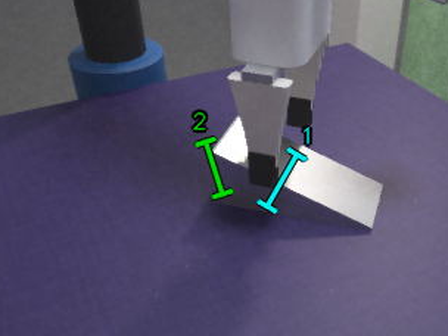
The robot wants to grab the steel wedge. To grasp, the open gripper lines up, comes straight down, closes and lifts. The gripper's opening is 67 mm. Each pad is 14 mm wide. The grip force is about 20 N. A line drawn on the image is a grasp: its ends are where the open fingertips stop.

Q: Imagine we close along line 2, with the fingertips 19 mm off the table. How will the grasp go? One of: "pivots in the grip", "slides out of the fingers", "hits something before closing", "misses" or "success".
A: slides out of the fingers
